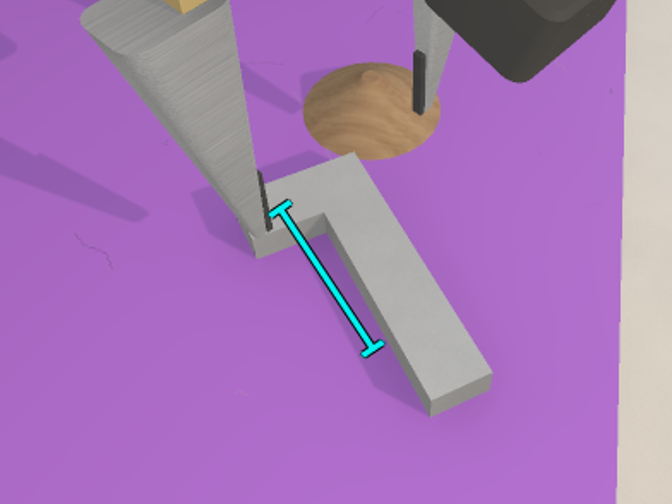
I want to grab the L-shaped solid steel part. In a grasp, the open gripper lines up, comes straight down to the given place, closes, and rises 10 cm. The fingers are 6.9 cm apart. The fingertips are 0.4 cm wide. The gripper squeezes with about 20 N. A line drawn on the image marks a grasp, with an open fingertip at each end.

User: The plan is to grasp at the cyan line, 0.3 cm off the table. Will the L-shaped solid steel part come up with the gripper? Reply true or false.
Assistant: false
